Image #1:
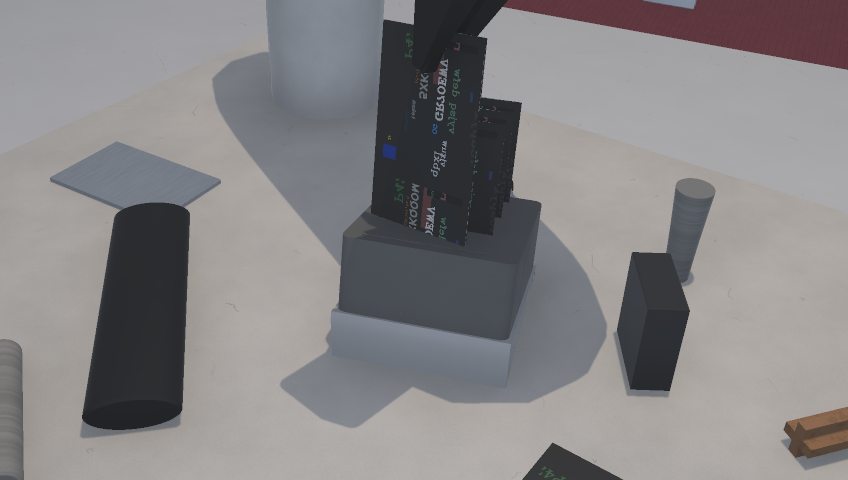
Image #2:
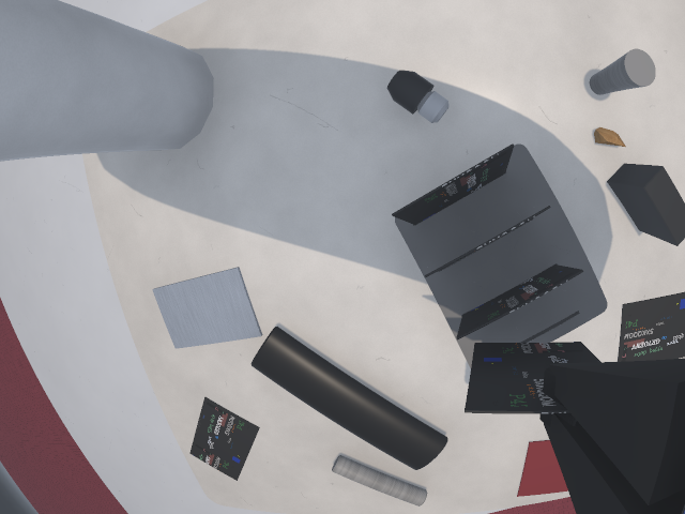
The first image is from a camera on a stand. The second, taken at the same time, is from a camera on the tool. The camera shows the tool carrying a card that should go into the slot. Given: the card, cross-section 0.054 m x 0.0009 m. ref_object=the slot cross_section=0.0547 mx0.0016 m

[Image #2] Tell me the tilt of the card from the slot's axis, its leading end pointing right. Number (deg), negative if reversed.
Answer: 1

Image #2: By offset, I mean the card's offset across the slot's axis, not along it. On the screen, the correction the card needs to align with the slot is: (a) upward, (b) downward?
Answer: (a) upward

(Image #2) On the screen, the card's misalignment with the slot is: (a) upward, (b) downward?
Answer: (b) downward

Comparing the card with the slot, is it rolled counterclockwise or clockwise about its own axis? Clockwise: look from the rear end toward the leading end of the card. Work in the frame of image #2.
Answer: Clockwise

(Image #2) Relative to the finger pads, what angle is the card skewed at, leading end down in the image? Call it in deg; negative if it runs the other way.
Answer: 0

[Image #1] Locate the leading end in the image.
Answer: (416, 229)

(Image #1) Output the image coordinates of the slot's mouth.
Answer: (422, 243)

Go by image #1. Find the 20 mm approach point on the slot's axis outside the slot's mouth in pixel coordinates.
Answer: (426, 200)

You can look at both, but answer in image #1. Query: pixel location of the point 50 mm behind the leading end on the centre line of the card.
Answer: (425, 116)

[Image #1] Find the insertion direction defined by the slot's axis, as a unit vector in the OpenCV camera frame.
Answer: [-0.09, 0.93, 0.35]

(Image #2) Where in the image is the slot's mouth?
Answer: (532, 337)

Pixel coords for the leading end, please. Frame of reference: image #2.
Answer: (528, 343)

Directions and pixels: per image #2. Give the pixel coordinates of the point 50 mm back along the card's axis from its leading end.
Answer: (542, 374)

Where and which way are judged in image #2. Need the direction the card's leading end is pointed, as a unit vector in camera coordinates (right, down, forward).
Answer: [0.36, -0.01, 0.93]

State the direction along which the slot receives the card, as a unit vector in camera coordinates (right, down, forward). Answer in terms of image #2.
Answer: [0.34, -0.02, 0.94]

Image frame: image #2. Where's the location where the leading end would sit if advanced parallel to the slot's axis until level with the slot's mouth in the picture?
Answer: (527, 340)

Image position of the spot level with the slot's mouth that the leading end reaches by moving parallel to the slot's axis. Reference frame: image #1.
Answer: (415, 242)

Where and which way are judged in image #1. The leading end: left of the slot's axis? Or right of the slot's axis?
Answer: Left

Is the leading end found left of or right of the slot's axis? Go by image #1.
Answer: Left
